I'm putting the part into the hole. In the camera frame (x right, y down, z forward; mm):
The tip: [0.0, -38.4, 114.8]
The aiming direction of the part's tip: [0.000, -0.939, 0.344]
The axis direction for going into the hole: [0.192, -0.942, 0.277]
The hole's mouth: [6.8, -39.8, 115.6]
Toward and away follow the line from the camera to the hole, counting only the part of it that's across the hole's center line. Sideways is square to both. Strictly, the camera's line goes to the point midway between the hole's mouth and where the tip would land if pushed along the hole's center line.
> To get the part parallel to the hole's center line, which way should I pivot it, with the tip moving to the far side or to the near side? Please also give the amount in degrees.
5 deg to the near side
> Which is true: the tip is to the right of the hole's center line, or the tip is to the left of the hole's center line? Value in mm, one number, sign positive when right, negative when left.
-6
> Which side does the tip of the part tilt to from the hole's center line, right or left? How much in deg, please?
11 deg left
